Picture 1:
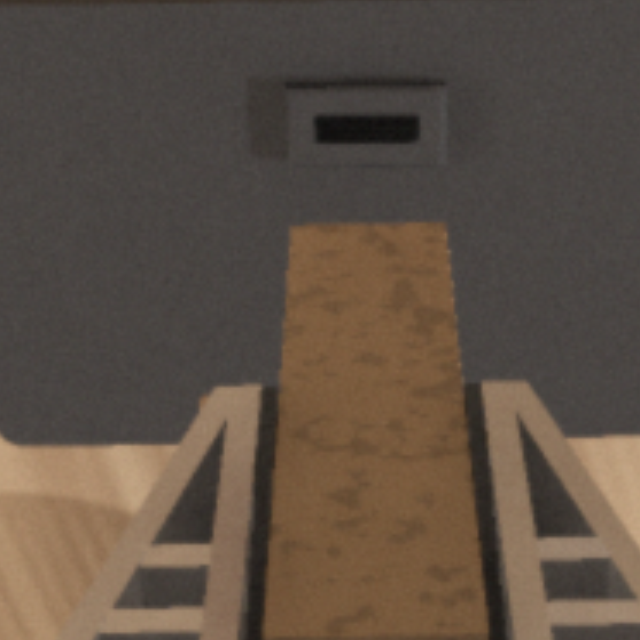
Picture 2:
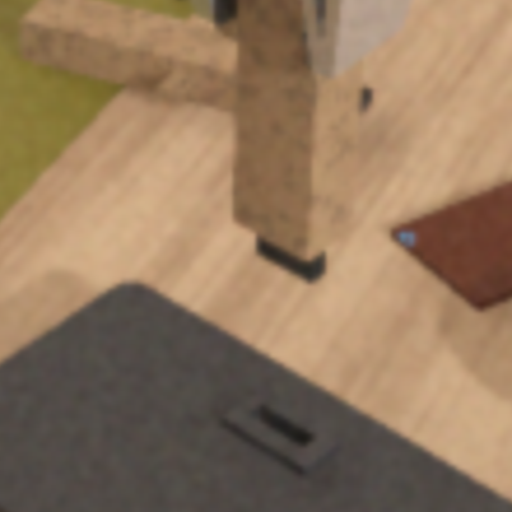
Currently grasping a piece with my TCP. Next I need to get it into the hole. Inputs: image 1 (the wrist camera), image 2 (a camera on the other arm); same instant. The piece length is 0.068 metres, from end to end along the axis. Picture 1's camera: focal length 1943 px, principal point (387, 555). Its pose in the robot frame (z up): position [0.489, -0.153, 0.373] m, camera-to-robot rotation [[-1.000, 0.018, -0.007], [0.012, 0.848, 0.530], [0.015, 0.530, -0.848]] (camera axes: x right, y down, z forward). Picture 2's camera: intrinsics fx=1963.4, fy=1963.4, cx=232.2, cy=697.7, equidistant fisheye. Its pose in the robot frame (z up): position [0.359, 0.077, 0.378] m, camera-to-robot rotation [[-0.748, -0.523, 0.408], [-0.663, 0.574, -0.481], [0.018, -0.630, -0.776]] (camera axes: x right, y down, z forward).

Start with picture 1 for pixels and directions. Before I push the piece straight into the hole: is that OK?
Yes. It's lined up and straight, so slide it straight in.
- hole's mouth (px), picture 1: (366, 129)
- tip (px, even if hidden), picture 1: (368, 243)
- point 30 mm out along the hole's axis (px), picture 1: (368, 245)
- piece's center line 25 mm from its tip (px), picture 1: (371, 369)
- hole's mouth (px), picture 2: (282, 425)
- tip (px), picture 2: (290, 265)
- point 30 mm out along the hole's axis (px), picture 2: (290, 262)
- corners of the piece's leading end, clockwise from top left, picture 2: (257, 254), (268, 247), (323, 277), (311, 285)
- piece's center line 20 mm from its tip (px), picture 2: (295, 144)
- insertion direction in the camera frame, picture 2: [-0.02, 0.63, 0.78]
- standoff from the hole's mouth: 29.5 mm
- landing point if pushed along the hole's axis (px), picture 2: (282, 425)
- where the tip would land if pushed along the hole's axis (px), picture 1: (366, 129)
